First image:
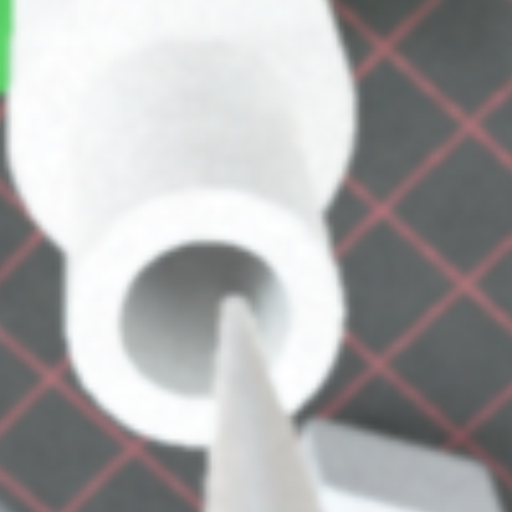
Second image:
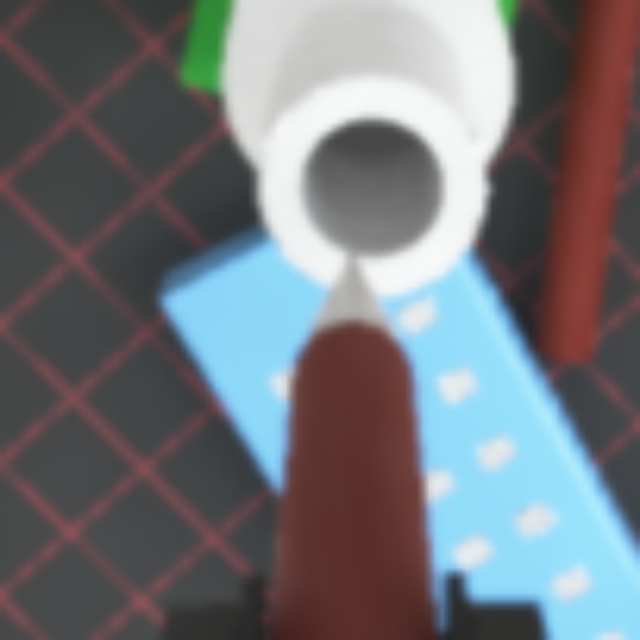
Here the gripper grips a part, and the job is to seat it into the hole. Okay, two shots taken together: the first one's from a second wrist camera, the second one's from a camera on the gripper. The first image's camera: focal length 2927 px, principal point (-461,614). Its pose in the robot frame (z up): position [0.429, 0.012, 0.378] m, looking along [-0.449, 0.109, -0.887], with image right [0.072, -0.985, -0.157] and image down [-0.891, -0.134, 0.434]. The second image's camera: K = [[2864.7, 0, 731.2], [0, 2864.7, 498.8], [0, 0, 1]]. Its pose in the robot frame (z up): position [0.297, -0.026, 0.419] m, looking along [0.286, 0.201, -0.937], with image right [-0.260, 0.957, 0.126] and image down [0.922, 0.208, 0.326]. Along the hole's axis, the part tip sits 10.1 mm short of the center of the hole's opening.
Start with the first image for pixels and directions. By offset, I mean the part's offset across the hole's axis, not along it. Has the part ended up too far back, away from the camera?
No
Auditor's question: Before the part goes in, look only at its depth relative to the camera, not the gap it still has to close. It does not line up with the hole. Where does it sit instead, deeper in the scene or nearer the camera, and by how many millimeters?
Nearer the camera, 4 mm
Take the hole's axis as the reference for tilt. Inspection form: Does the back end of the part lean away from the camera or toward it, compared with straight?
The back end leans 3° away from the camera.
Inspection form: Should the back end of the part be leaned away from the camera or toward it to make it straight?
The back end should be leaned 3° toward the camera.
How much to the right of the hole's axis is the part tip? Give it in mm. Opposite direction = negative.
2
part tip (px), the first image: (234,307)
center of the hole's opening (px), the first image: (204,320)
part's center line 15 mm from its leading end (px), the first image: (247,395)
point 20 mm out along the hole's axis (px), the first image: (217,420)
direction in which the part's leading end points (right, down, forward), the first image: [0.15, -0.48, 0.86]
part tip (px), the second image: (351,265)
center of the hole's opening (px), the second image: (372,188)
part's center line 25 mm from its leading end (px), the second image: (352,327)
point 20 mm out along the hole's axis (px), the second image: (374,242)
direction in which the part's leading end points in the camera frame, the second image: [-0.13, -0.27, 0.95]
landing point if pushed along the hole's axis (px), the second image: (351,237)
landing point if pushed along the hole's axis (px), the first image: (227,261)
